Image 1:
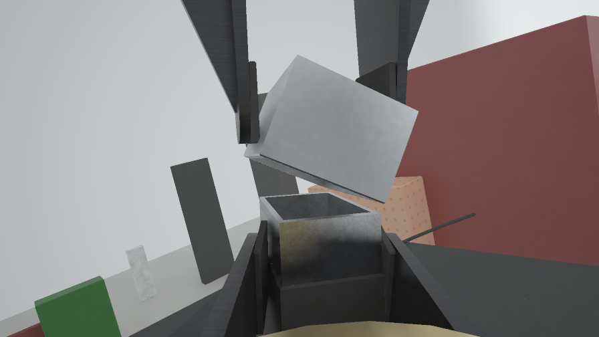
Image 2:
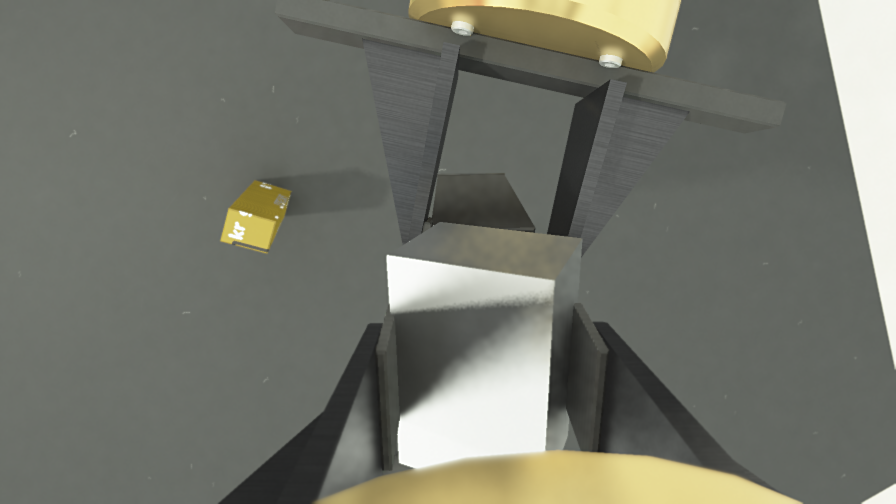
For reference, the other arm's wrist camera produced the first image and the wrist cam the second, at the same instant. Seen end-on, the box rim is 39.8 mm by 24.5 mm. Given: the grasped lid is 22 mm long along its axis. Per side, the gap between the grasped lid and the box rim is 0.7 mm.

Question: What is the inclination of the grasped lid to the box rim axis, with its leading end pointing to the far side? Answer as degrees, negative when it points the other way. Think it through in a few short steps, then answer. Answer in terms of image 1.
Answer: If it were straight, the grasped lid would be seen about 84° from end-on
It's seen about 92° from end-on
Its tail end leans 92 - 84 = 8° to the far side, so its leading end points to the near side
=> -8

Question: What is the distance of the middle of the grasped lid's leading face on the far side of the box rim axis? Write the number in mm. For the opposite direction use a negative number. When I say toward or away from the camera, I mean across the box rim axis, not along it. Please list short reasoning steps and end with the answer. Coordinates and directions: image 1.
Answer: Image 1: leading end at (300, 175), box rim at (309, 203)
Image 2: leading end at (505, 329), box rim at (485, 331)
Let g be the gap along the axis, d the offset away from image 1's camera, and s the offset to the right in image 1
s ≈ -2.3 mm
In image 1 it looks 7.6 mm out along the axis: 0.98 g + 0.18 d = 7.6
In image 2 it looks 0.1 mm out along the axis: 0.45 g + 0.83 d - 0.32 s = 0.1
Solving: g = 8.8 mm, d = -5.5 mm
=> -5.5

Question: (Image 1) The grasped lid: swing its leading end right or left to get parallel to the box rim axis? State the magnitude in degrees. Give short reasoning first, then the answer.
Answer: Leading end at (300, 175)
20 mm back along its center line: (326, 106)
If it were straight, that would be at (297, 100)
The difference has a component of 29.2 px right
At about 3.75 px/mm, that's 29.2 / 3.75 = 7.8 mm
Its tail end leans asin(7.8 / 20) = 23° that way, so its leading end points left
=> 23° right

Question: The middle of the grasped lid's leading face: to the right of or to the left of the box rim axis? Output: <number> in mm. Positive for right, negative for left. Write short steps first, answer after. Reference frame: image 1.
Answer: Leading end at (300, 175), box rim at (309, 203)
Gap along the axis ≈ 8.7 mm
Pushed straight on, it lands at (301, 207)
Its miss has a component of 8.3 px left
Scale that way ≈ 3.61 px/mm
Offset = 8.3 / 3.61 = 2.3 mm
=> -2.3
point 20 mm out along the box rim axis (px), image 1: (307, 133)
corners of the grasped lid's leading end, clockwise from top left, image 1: (243, 156), (258, 155), (385, 204), (324, 187)
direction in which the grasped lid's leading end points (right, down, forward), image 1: [-0.35, 0.93, -0.05]
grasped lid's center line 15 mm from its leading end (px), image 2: (479, 365)
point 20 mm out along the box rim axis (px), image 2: (492, 378)
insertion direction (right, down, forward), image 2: [0.00, -0.31, 0.95]
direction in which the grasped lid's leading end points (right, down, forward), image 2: [0.41, -0.32, 0.85]
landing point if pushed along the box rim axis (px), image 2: (501, 312)
